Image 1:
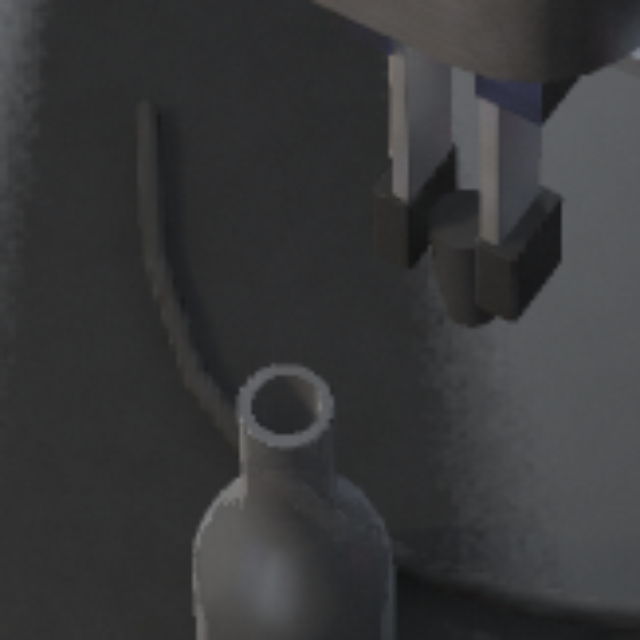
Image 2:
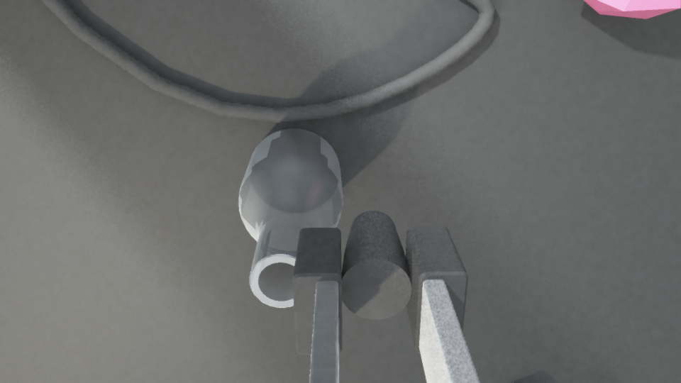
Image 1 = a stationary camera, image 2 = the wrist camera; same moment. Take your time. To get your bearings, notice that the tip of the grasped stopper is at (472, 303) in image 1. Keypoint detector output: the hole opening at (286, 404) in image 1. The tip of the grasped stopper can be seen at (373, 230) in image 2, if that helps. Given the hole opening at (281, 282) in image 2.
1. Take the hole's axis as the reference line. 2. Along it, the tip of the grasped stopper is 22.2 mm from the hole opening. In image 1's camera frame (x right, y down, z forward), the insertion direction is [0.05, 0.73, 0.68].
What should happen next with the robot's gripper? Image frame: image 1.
Swing the grasped stopper's rear end 4° right and 2° to the near side, pivoting on its leading end. Move the grasped stopper 39.2 mm left and 10.3 mm to the near side. Then slide it straight in.
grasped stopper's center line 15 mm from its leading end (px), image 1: (468, 258)
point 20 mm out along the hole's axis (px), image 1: (284, 349)
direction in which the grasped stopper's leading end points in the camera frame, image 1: [0.11, 0.75, 0.65]
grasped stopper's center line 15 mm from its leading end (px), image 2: (374, 260)
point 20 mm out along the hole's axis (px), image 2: (276, 320)
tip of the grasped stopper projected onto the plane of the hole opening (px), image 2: (366, 196)
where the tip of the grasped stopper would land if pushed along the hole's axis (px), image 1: (470, 365)

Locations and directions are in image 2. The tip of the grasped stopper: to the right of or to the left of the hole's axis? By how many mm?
right, 27.0 mm

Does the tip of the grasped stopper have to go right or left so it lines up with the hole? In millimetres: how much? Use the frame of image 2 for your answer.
left, 27.0 mm
